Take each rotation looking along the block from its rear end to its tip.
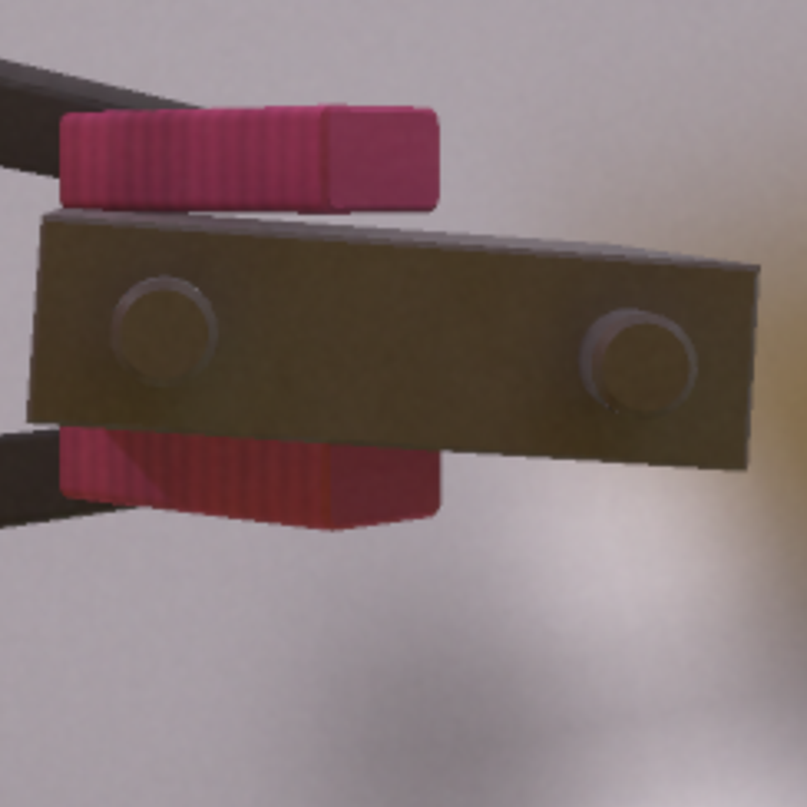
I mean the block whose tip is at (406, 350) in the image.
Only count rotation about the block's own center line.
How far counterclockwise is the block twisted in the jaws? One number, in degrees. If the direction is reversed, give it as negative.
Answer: 4

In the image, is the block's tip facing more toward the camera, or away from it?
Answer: toward

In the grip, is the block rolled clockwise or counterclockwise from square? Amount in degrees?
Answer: counterclockwise, 4°
